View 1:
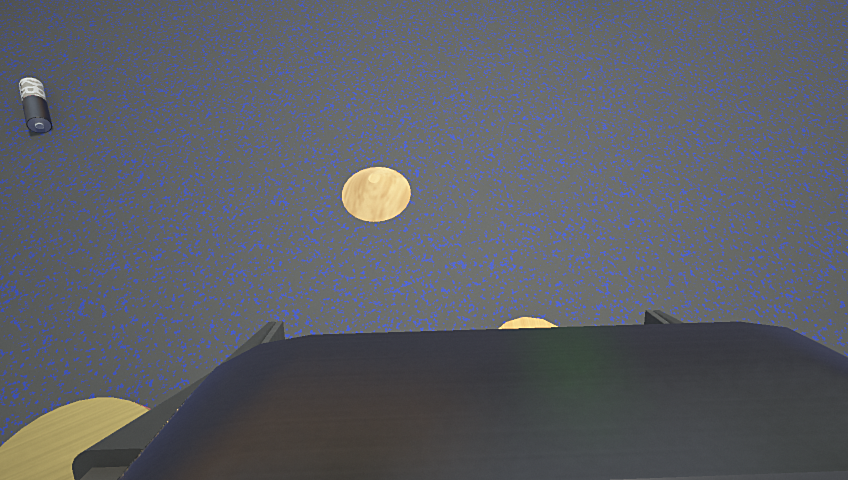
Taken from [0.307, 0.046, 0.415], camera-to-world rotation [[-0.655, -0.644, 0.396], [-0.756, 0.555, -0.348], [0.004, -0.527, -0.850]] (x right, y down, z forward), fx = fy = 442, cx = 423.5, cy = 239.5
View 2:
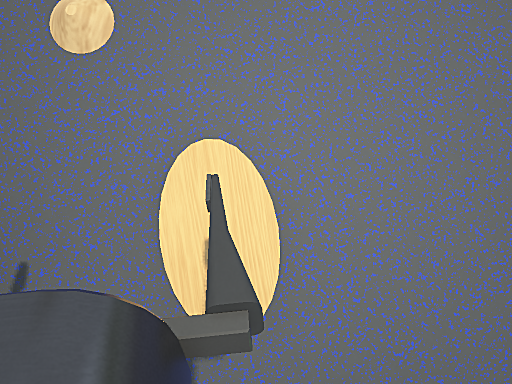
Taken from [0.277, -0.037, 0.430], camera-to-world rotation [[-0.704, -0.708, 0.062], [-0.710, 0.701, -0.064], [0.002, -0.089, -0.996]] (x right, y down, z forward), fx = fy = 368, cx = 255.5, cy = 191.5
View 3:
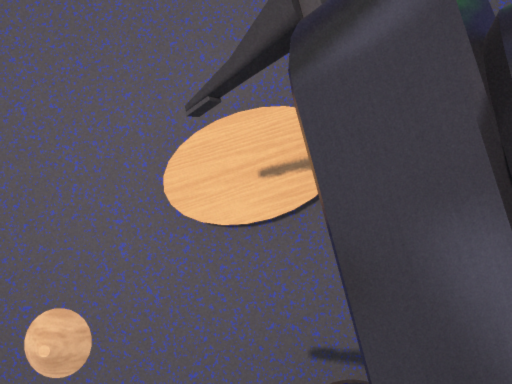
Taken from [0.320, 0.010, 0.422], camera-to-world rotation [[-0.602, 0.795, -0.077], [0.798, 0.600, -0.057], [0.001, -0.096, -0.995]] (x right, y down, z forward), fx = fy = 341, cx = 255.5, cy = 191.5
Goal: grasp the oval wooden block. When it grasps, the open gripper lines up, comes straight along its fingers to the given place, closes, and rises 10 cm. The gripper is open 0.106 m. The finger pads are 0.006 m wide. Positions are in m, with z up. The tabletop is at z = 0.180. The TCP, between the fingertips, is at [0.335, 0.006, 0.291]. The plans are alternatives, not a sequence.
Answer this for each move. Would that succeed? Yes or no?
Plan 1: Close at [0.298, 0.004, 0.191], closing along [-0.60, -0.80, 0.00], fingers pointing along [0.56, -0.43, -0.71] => No
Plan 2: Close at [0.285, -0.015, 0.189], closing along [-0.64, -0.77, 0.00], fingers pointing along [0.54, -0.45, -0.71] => Yes
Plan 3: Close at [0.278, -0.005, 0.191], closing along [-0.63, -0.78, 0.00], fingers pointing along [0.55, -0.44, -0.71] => Yes
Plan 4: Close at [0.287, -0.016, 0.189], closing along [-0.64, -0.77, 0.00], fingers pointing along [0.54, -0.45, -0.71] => Yes
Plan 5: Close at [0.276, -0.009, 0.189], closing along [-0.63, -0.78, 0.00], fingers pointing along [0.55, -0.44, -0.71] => Yes
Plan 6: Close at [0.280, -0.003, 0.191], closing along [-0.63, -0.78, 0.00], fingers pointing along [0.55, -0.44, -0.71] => Yes
